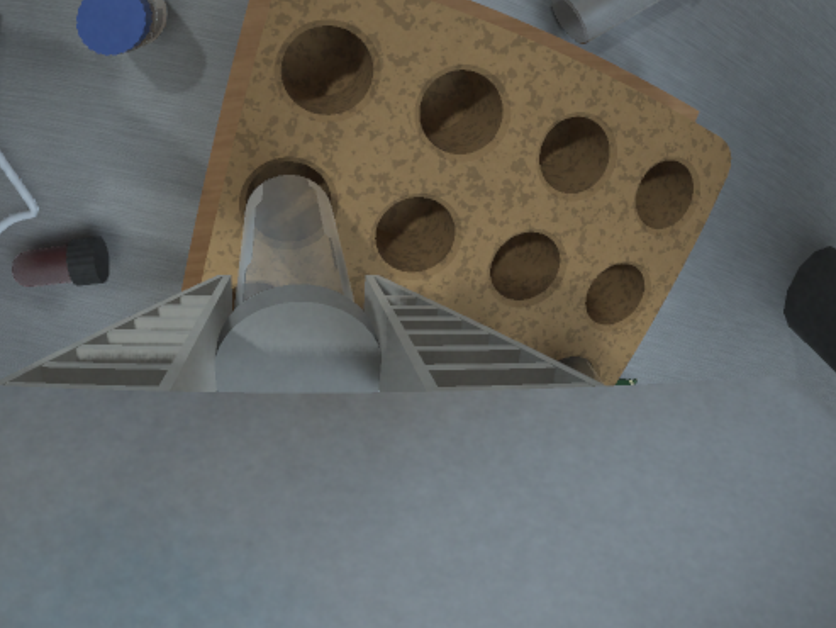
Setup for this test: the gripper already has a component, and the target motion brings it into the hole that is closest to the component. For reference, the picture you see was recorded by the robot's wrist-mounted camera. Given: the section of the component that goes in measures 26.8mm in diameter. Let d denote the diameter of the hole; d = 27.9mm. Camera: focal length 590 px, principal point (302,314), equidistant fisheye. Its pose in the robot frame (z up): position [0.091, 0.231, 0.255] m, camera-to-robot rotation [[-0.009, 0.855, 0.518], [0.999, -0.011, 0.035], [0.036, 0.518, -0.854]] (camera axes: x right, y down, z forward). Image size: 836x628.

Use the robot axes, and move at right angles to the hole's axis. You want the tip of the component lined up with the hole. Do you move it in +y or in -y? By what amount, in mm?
0 mm
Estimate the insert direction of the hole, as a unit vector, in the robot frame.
[0.00, 0.00, -1.00]
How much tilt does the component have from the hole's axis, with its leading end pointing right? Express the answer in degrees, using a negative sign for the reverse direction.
0
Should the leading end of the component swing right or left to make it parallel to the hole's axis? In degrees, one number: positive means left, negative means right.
0
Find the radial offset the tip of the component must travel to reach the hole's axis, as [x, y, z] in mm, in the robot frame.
[-0.5, 0.1, 0.0]
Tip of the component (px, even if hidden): (288,215)
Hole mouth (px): (288,204)
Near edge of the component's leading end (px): (287,178)
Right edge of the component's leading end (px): (327,213)
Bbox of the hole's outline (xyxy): [245, 163, 331, 244]
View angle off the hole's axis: 21 deg
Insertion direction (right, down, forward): [-0.04, -0.52, 0.85]
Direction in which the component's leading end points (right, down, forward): [-0.04, -0.52, 0.85]
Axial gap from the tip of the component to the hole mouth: 8 mm
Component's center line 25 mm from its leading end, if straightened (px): (289,248)
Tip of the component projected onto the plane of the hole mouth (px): (288,206)
